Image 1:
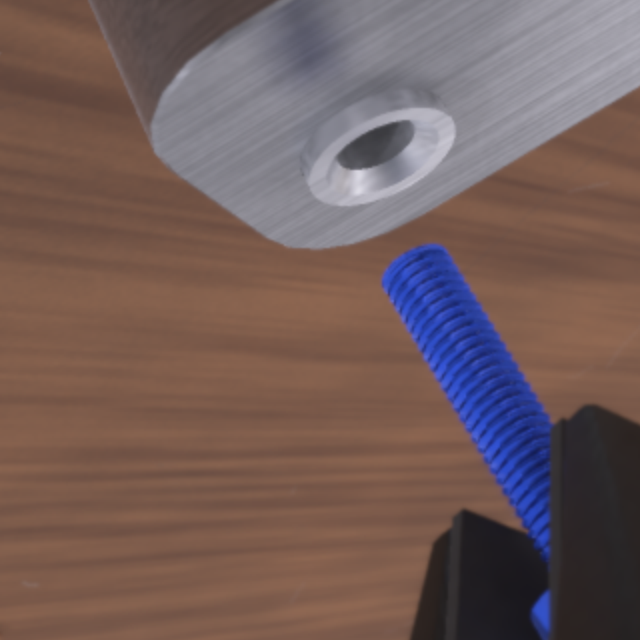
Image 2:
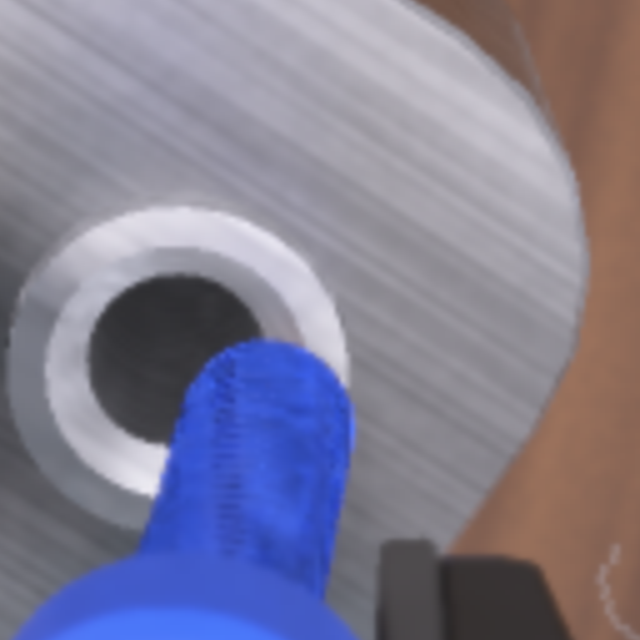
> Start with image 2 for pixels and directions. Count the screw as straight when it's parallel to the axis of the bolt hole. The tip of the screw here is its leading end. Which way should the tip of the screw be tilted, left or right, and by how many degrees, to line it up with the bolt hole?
Left, 6 degrees
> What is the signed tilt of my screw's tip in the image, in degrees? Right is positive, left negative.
6°
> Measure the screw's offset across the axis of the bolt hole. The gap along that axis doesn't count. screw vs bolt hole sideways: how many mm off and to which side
3.2 mm, right
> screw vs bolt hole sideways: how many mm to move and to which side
3.2 mm, left
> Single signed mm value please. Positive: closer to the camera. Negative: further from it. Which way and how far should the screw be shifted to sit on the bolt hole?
-0.9
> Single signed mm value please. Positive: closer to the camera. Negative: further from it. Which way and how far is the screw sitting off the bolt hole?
0.9
